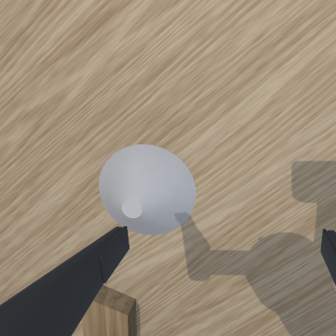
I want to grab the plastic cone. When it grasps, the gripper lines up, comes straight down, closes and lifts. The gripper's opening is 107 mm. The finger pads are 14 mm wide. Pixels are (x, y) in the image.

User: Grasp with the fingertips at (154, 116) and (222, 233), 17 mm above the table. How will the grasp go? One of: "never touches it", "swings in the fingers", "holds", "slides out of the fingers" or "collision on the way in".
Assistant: never touches it
